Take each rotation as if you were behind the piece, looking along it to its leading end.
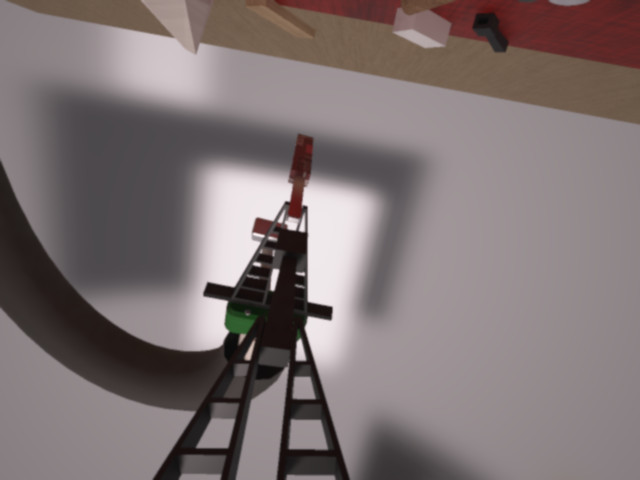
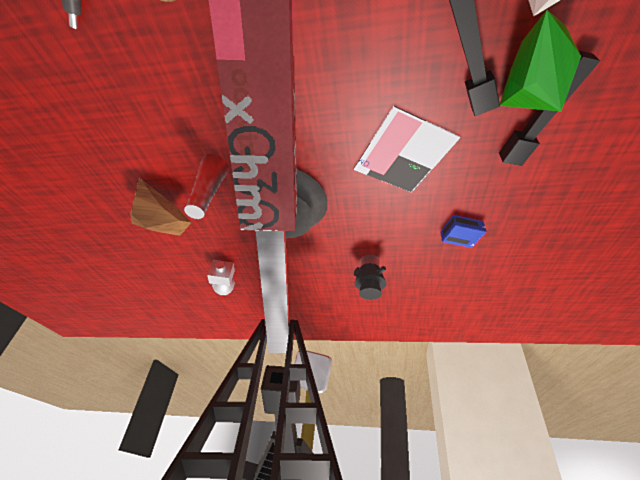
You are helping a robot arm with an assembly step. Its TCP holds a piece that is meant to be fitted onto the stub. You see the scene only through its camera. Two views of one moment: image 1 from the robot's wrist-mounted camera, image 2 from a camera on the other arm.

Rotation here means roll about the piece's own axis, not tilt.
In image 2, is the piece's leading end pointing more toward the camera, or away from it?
toward
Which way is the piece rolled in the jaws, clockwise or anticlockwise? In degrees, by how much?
clockwise, 9.2°
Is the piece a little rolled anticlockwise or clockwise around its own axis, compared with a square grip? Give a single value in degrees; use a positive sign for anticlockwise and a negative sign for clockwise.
-9.2
